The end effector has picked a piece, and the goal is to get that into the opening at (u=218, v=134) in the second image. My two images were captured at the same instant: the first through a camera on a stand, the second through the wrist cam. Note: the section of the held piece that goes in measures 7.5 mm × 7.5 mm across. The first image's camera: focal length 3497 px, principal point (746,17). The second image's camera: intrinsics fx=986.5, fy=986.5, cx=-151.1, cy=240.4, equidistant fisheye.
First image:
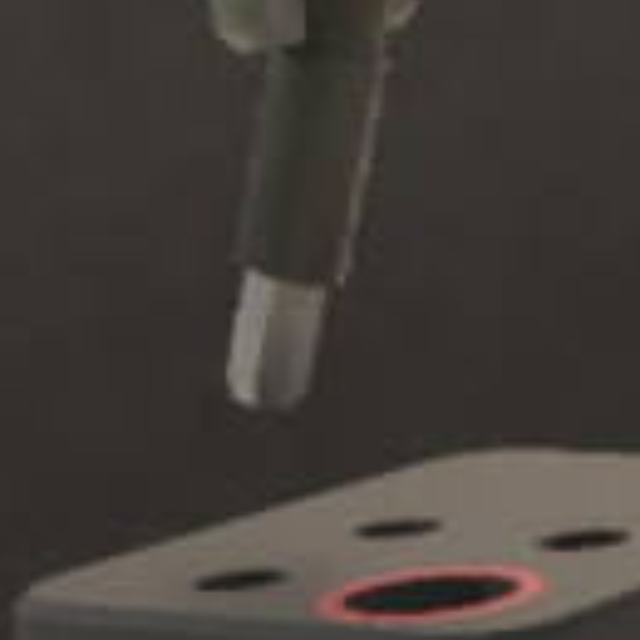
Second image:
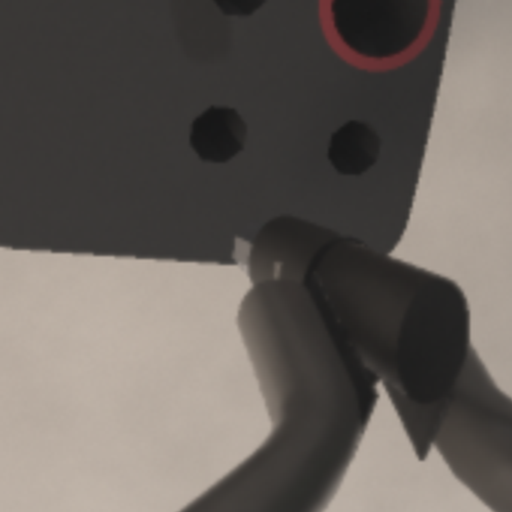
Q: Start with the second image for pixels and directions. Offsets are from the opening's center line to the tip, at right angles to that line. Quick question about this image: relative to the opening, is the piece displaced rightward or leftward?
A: It's displaced rightward.
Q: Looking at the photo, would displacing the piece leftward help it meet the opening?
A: Yes
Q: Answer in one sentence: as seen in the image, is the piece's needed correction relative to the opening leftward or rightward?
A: Its needed correction is leftward.
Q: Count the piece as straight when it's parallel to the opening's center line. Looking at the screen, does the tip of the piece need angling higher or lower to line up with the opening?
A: Higher
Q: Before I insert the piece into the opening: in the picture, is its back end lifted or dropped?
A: Lifted
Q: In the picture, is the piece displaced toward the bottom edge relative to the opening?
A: Yes
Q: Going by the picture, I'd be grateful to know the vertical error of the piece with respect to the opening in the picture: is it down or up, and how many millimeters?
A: Down, 11.8 mm
